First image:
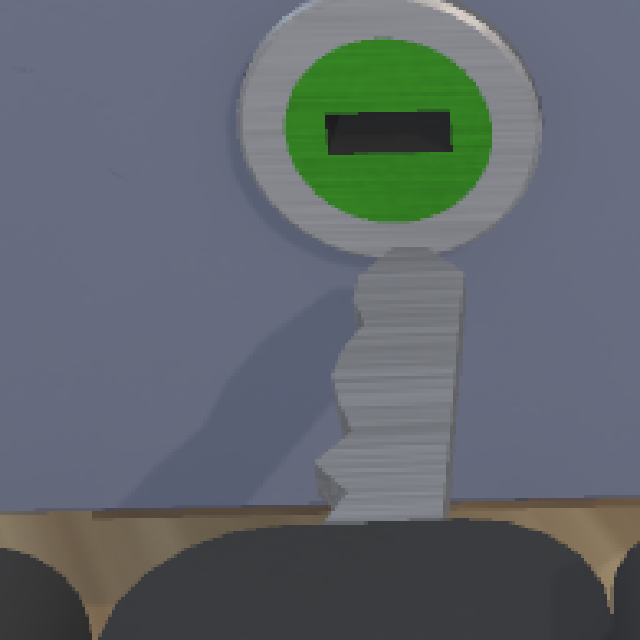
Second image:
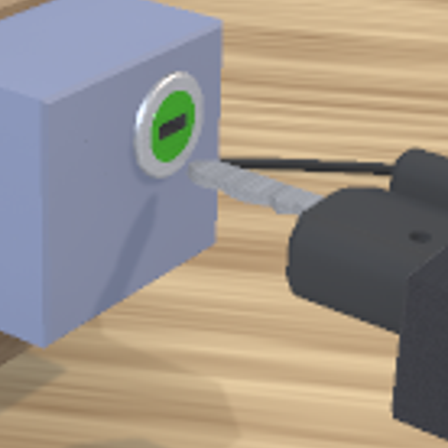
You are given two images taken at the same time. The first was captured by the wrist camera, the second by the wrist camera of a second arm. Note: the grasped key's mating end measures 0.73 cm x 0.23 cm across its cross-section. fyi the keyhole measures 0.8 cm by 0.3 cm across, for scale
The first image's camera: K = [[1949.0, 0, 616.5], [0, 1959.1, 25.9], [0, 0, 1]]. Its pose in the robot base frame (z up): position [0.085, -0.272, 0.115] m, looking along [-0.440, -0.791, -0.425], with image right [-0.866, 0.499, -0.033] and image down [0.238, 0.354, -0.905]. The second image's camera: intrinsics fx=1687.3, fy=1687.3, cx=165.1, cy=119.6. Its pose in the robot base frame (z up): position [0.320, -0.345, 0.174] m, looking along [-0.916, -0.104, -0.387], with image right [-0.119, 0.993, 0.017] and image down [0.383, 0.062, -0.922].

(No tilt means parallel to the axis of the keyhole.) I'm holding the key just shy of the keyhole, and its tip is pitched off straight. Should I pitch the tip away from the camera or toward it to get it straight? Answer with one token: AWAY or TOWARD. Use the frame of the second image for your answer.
AWAY
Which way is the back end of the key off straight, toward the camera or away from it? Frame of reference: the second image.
Away from the camera, by 2°.
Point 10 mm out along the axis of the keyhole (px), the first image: [370, 213]
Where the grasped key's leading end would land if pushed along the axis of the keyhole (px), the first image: [415, 235]
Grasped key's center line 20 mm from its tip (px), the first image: [383, 467]
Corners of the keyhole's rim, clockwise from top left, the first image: [324, 113], [449, 110], [452, 151], [328, 154]
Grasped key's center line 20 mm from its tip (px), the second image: [285, 200]
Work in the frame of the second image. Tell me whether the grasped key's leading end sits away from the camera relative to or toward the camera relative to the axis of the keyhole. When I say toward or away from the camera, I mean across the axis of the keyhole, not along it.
Away
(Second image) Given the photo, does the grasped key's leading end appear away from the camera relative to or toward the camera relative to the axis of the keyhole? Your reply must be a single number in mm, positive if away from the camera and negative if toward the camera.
4.6
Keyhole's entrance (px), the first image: [388, 132]
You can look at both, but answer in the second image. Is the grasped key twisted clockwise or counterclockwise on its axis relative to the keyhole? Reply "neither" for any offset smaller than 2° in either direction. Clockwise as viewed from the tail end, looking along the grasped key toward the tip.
neither
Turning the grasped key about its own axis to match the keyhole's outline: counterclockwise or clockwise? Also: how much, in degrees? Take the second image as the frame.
0°
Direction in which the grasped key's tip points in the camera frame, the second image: [-0.81, -0.26, 0.52]
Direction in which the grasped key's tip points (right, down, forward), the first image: [-0.02, -0.45, 0.89]
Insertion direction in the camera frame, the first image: [0.00, -0.43, 0.91]
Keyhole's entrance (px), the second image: [173, 126]
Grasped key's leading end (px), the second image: [190, 168]
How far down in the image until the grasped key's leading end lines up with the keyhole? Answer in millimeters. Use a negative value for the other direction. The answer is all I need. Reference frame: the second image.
-6.2
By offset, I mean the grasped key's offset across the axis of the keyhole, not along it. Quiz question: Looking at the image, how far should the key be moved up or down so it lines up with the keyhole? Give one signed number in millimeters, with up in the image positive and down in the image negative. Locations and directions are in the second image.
+6.2 mm
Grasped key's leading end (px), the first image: [410, 262]
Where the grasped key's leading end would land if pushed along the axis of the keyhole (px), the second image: [176, 163]
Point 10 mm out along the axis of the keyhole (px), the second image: [218, 140]
